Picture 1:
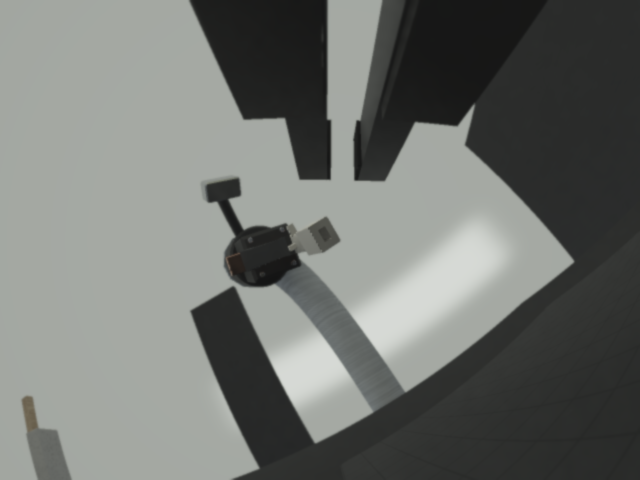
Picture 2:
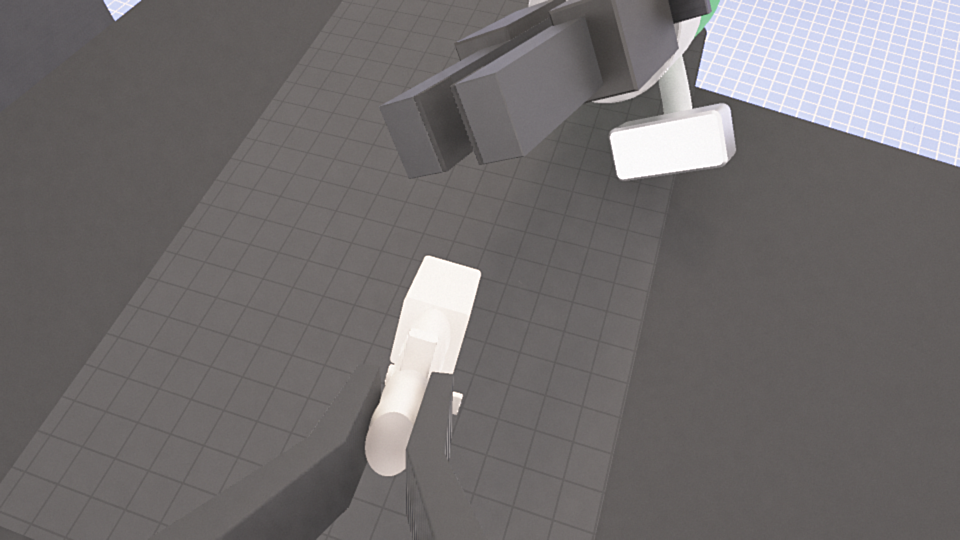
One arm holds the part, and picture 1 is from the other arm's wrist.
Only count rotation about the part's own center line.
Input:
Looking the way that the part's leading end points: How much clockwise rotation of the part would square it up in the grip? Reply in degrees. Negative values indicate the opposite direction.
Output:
-12

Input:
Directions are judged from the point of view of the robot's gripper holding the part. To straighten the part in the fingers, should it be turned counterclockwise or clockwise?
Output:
Counterclockwise

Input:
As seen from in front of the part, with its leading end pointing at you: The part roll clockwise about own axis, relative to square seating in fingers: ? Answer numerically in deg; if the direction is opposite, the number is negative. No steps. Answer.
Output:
-12

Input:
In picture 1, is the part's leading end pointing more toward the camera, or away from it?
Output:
Toward
